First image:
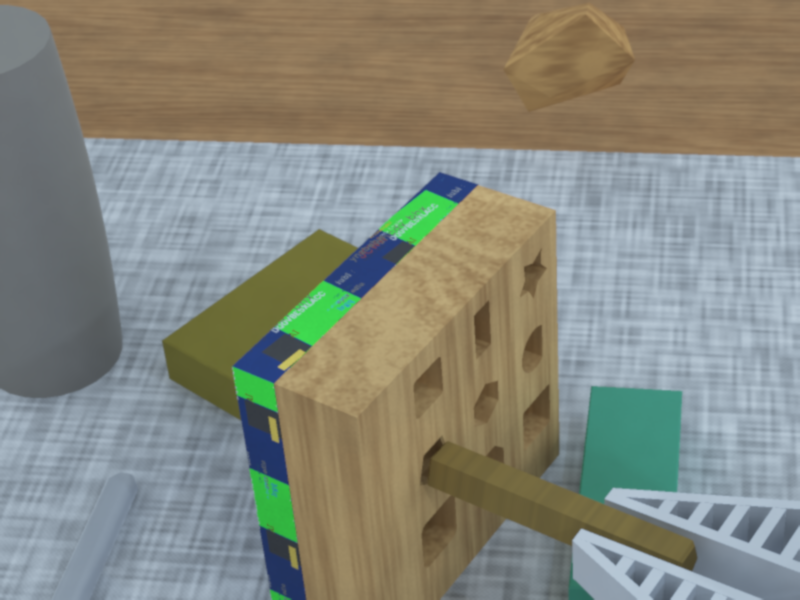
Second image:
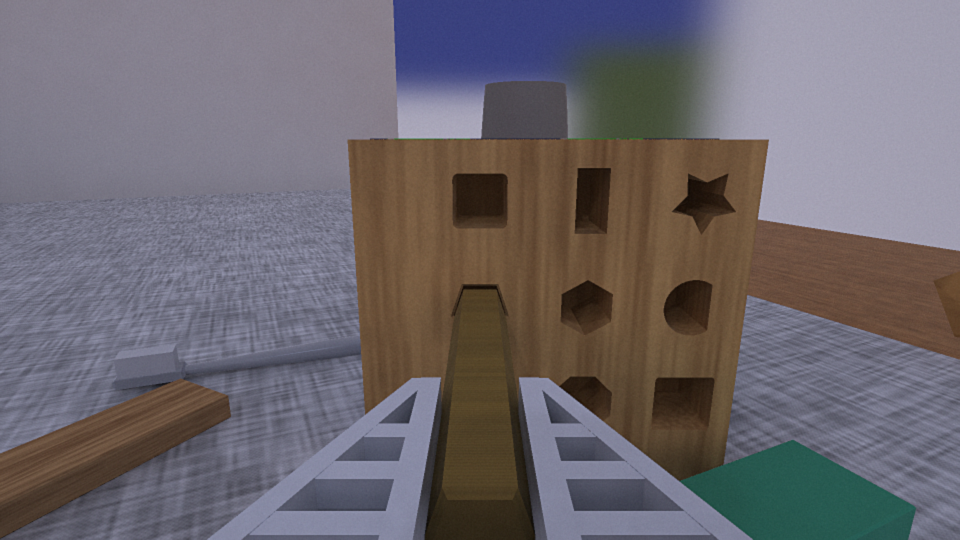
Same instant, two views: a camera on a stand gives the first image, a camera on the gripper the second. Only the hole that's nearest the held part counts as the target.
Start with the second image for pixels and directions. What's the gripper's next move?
It's lined up and straight, so slide it straight in.
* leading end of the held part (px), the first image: (437, 463)
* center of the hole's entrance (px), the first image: (434, 462)
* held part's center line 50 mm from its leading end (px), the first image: (588, 526)
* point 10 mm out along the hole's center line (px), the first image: (463, 474)
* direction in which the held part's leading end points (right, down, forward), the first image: [-0.83, -0.31, 0.47]
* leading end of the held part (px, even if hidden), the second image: (479, 309)
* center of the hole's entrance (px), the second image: (480, 308)
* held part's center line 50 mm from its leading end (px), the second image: (479, 403)
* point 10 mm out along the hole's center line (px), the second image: (480, 321)
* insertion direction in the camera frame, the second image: [0.00, -0.25, 0.97]
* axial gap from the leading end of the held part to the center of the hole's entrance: 1.3 mm
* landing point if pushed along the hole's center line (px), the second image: (479, 308)
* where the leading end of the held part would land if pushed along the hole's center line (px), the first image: (434, 462)
